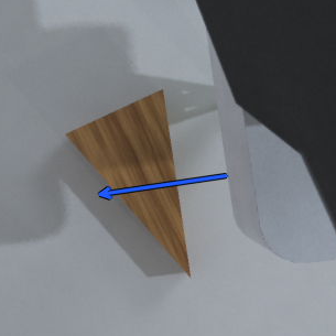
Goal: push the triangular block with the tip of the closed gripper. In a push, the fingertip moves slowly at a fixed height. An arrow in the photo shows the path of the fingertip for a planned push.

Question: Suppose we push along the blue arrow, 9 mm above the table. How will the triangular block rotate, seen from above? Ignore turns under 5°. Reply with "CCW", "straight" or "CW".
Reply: CW

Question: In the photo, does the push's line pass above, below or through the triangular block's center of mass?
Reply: Below it

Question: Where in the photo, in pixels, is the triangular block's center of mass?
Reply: [139, 167]

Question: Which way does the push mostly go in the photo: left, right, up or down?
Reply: left

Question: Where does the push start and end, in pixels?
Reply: From [225, 175] to [100, 194]
